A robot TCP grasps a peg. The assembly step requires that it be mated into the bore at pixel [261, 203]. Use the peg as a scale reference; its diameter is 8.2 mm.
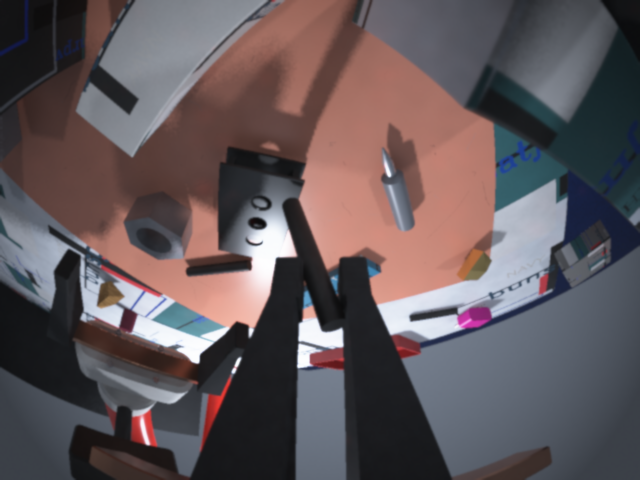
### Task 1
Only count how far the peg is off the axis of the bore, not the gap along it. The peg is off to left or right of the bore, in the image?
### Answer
Right

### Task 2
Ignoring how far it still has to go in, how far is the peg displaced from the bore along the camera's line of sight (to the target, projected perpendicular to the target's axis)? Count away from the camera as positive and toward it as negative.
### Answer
-8 mm

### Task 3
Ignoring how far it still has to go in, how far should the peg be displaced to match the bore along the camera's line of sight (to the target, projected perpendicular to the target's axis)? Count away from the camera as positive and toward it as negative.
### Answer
+8 mm

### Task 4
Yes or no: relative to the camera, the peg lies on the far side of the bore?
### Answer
No

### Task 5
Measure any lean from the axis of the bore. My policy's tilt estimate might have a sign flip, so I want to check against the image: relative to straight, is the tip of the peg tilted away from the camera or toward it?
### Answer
The tip is tilted away from the camera.

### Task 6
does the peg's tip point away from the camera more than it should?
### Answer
yes

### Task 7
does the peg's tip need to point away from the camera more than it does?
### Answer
no

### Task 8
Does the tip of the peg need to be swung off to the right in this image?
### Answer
Yes.

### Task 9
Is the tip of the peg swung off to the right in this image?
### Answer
No.
